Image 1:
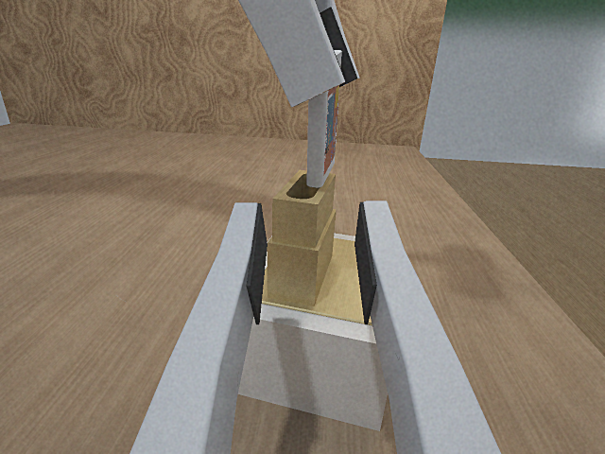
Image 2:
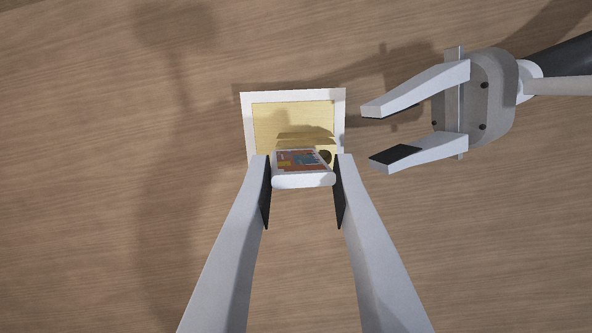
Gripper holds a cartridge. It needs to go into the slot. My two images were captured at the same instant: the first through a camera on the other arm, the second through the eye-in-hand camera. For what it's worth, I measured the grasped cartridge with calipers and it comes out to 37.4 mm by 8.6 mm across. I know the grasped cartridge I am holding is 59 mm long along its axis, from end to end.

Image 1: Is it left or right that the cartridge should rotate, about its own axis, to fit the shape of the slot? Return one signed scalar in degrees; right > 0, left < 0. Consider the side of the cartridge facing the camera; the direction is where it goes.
1

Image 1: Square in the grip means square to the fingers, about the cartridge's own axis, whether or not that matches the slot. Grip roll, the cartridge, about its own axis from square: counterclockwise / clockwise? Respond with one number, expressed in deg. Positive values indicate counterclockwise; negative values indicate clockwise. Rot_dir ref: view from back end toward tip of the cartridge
0

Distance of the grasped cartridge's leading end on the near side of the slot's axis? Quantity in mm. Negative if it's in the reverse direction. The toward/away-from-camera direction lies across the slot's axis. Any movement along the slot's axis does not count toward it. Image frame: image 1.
-9.1

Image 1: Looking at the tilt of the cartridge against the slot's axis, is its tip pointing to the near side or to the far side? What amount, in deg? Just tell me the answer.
7° to the far side

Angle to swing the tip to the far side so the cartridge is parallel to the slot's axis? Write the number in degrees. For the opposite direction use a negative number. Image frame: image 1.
-7
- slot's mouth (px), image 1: (307, 184)
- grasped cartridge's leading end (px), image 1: (321, 173)
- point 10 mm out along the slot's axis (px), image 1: (308, 166)
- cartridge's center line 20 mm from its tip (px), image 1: (323, 137)
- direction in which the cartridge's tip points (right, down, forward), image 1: [-0.01, 0.84, 0.54]
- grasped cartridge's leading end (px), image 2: (293, 154)
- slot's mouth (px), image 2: (306, 158)
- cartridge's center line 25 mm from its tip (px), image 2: (297, 162)
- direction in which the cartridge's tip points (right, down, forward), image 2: [-0.11, -0.31, 0.94]
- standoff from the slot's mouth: 4.2 mm
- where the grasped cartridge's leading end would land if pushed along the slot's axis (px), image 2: (293, 152)
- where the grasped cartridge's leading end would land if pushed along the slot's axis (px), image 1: (321, 180)
